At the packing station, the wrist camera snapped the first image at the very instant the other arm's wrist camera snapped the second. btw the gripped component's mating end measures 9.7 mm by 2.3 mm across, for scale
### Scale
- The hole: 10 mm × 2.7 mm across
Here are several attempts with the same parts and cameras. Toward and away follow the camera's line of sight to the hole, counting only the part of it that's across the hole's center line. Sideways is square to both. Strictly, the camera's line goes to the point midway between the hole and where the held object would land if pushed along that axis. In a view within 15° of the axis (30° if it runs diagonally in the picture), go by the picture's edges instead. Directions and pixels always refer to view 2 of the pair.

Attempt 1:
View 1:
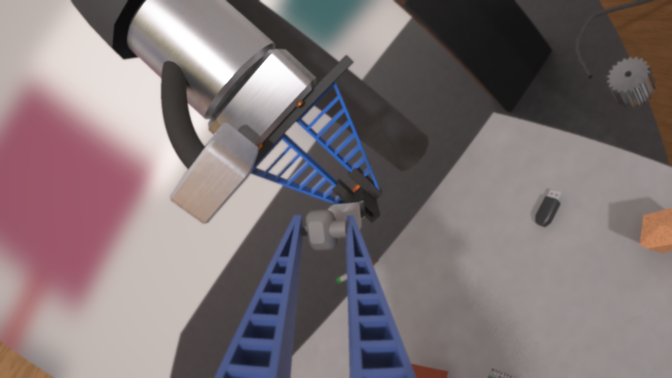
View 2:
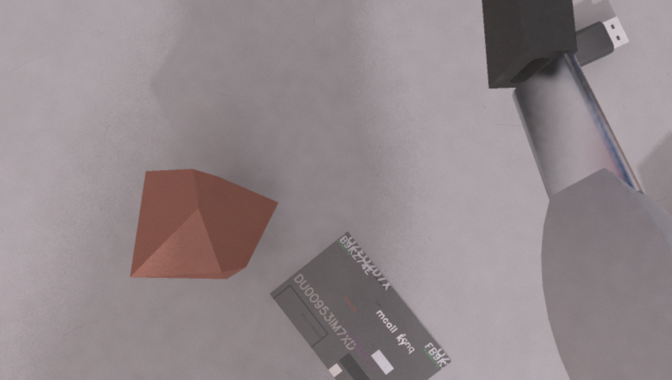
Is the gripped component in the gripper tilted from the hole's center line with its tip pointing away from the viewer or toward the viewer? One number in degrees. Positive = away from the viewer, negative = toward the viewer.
24
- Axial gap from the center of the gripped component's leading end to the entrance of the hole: 2.2 mm

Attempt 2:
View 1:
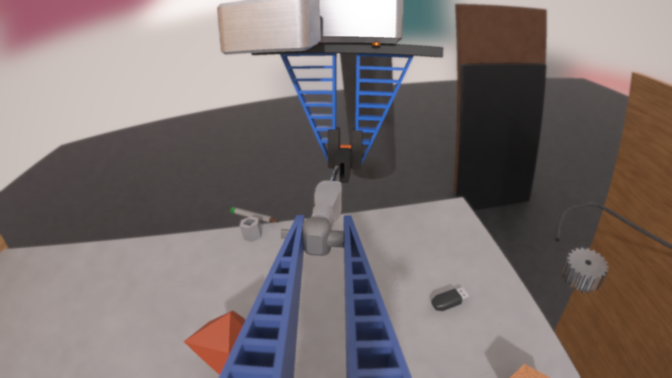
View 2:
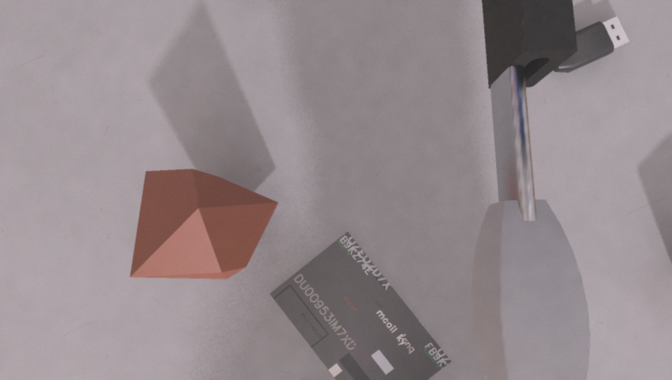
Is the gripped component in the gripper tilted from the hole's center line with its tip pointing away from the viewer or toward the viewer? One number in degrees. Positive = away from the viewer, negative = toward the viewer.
0
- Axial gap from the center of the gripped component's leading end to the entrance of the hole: 0.2 mm

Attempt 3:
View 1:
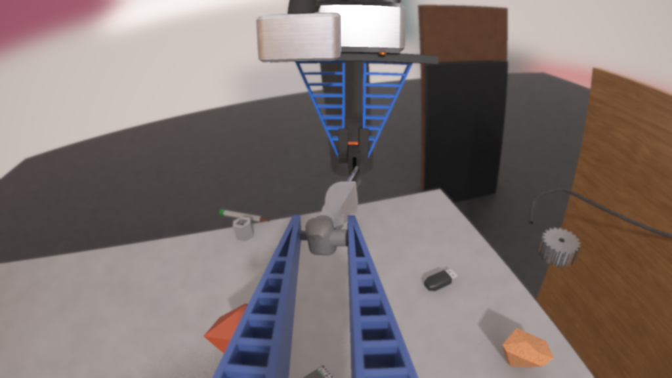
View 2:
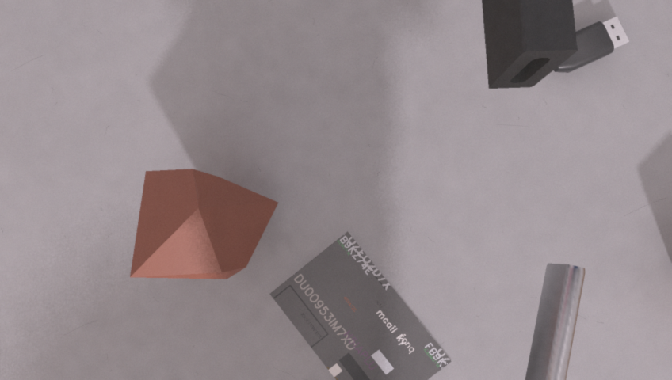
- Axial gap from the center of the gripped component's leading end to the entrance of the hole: 28.5 mm

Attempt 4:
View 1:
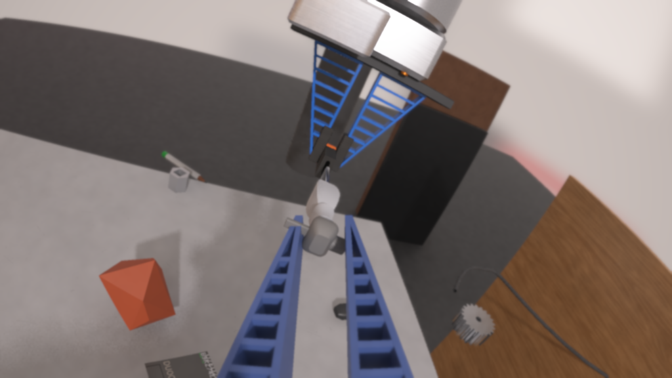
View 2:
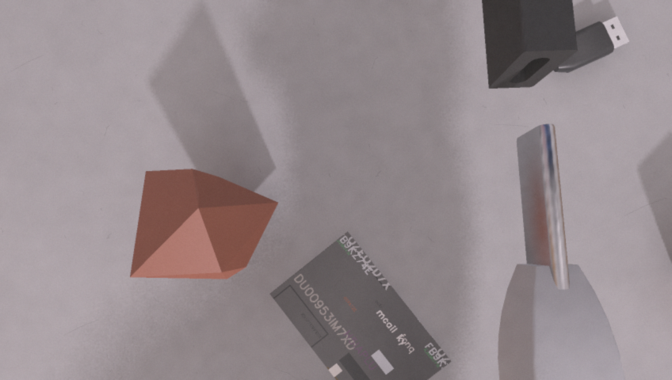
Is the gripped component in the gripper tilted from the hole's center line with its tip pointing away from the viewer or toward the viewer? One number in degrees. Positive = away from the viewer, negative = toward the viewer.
0
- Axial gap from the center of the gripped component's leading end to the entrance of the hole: 9.3 mm

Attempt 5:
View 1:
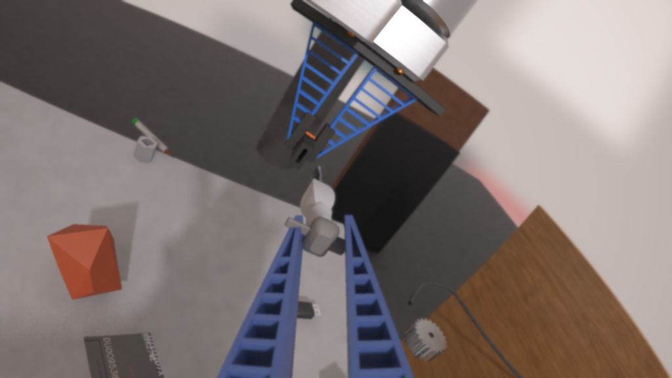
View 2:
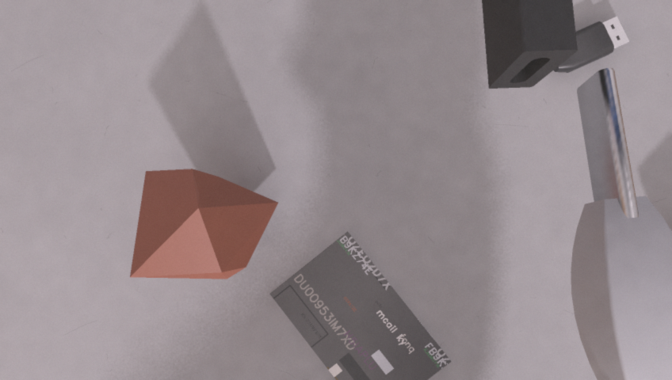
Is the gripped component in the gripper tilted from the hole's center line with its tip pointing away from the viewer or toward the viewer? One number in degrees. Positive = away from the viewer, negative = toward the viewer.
0
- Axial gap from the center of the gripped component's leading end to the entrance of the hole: 0.3 mm

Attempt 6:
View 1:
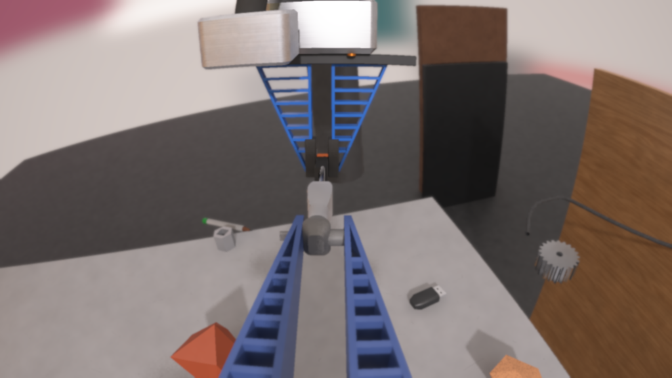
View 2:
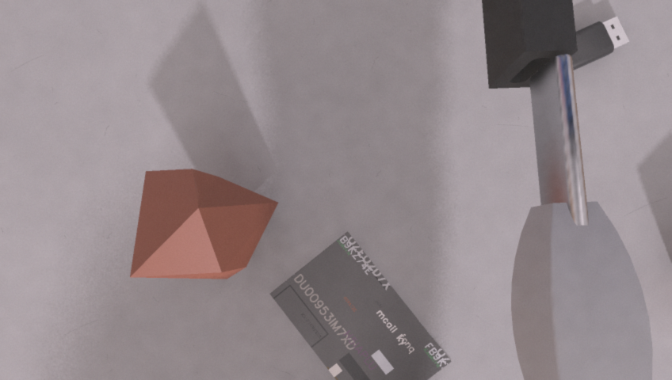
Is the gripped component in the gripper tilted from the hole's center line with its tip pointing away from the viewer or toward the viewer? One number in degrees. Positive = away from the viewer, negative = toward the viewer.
0
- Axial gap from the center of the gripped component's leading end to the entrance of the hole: 1.1 mm
